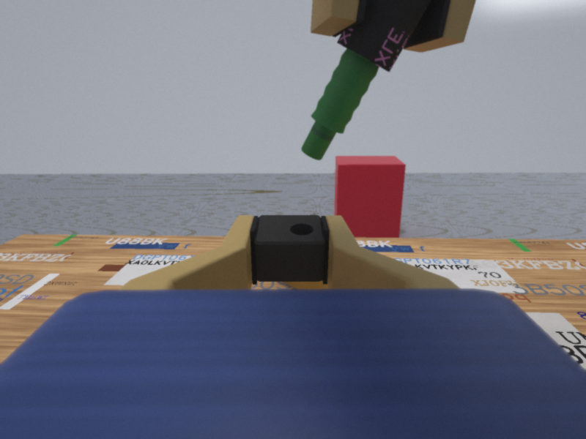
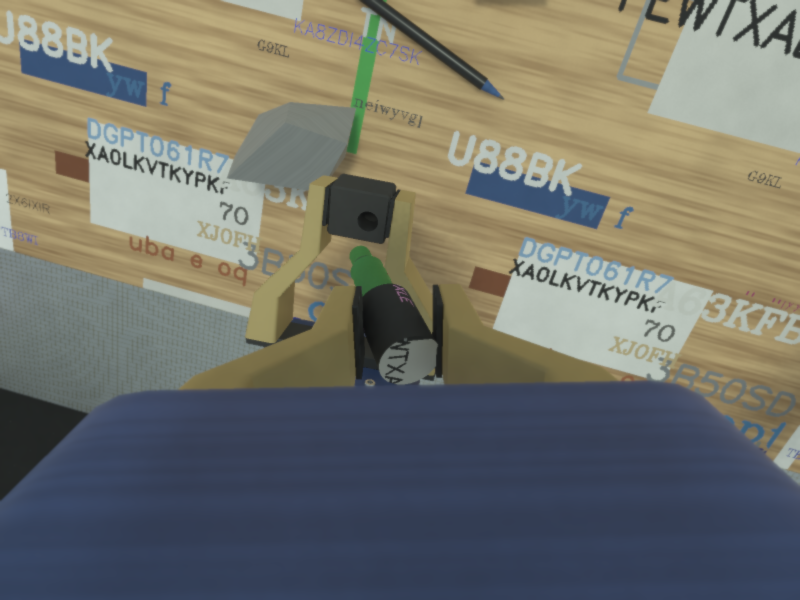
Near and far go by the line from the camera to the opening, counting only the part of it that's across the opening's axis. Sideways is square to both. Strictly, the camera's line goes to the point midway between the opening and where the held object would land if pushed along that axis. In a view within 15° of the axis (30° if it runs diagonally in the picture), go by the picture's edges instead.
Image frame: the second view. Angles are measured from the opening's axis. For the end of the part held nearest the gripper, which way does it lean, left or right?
right

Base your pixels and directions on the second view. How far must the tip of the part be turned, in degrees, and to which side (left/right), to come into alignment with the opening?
25 degrees, right

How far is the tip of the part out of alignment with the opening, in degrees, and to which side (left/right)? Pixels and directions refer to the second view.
25 degrees, left

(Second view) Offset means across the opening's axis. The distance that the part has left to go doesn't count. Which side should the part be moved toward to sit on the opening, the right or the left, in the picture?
left
